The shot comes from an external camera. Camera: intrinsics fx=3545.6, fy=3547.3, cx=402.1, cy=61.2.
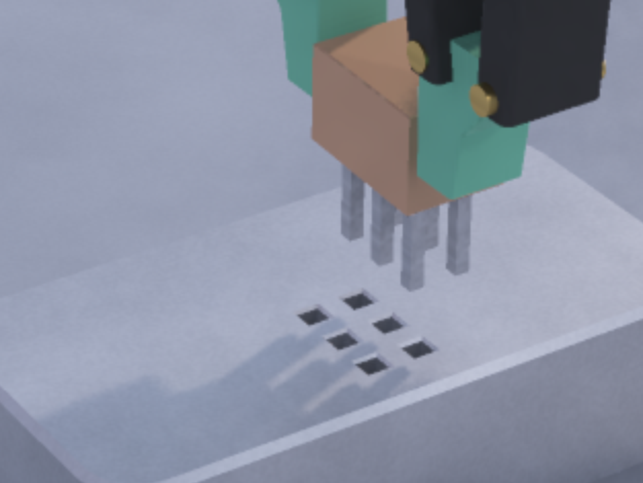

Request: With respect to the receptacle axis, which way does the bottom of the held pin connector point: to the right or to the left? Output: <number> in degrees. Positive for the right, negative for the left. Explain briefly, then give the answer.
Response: Bottom at (404, 252)
30 mm back along its center line: (409, 76)
If it were straight, that would be at (405, 73)
The difference has a component of 4.0 px to the right
At about 6.97 px/mm, that's 4.0 / 6.97 = 0.6 mm
Its upper end leans asin(0.6 / 30) = 1° that way, so its bottom points to the left
Answer: -1

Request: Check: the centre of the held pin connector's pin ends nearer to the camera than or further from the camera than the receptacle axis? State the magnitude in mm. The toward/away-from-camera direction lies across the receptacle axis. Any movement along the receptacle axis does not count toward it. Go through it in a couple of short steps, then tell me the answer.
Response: Bottom at (404, 252), receptacle at (365, 330)
Gap along the axis ≈ 10.5 mm
Pushed straight in, it lands at (403, 313)
Its miss has a component of 18.0 px further from the camera
Scale that way ≈ 3.6 px/mm
Offset = 18.0 / 3.6 = 5.0 mm
Answer: 5.0 mm further

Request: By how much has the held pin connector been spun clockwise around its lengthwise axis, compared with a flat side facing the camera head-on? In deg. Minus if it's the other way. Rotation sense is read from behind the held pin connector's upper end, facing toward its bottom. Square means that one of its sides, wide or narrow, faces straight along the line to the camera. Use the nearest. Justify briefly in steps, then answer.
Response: Across its bottom, its midline runs from (374, 262) to (433, 242)
Square to the camera, that would run from (369, 251) to (439, 253)
So it's rolled about 35° anticlockwise
Answer: -35

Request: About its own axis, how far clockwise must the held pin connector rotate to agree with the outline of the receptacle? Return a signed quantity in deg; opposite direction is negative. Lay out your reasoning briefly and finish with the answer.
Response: Across its bottom, its midline runs from (374, 262) to (433, 242)
Matched to the receptacle, that would run from (374, 262) to (433, 242)
So it's rolled about 0°
Answer: 0

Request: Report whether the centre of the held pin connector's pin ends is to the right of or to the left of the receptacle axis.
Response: right

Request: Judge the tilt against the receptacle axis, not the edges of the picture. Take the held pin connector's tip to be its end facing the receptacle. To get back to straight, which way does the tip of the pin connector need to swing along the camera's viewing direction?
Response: Toward the camera
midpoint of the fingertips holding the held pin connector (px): (401, 125)
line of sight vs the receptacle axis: 58 deg
